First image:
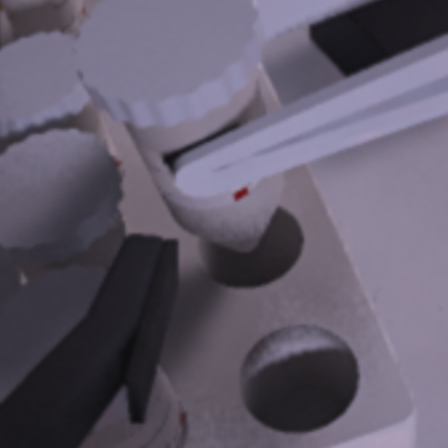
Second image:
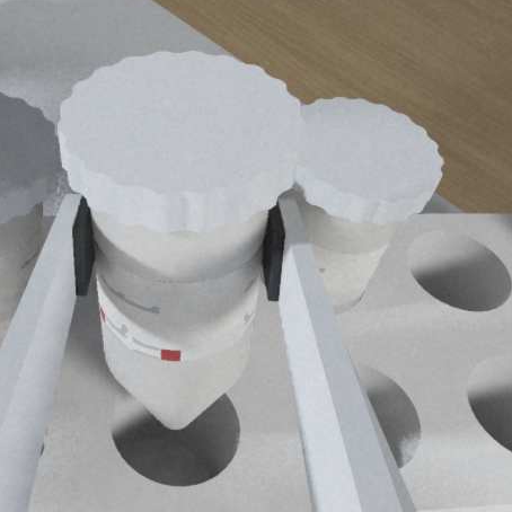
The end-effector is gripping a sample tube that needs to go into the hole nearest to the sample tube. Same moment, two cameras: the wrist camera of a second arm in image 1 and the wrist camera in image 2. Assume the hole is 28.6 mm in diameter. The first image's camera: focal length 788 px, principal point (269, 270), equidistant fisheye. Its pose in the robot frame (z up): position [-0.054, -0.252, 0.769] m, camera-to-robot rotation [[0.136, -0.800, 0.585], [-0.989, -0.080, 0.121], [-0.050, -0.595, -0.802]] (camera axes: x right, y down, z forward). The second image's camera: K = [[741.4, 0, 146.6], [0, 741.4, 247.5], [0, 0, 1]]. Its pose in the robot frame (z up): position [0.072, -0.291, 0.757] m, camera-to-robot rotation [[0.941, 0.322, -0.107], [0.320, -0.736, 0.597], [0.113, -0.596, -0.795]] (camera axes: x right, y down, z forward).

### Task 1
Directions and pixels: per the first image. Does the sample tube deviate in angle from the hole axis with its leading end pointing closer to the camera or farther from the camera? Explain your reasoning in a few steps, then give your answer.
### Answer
Leading end at (245, 240)
50 mm back along its center line: (199, 122)
If it were straight, that would be at (208, 99)
The difference has a component of 18.8 px closer to the camera
At about 3.15 px/mm, that's 18.8 / 3.15 = 6.0 mm
Its tail end leans asin(6.0 / 50) = 7° that way, so its leading end points farther from the camera
=> farther
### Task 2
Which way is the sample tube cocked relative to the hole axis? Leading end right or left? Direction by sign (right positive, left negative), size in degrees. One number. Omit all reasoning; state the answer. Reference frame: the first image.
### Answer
3
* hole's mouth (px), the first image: (249, 243)
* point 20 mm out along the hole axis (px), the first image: (237, 194)
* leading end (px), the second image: (175, 415)
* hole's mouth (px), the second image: (175, 423)
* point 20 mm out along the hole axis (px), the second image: (188, 374)
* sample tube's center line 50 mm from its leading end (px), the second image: (178, 253)
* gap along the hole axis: 2.0 mm
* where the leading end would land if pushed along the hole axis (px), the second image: (174, 419)
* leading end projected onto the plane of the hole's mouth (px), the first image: (246, 245)
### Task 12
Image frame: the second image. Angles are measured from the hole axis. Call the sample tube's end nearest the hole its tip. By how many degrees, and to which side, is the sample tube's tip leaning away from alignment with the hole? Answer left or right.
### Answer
8 degrees, right
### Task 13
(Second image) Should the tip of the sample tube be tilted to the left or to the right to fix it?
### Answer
The tip should be tilted to the left.
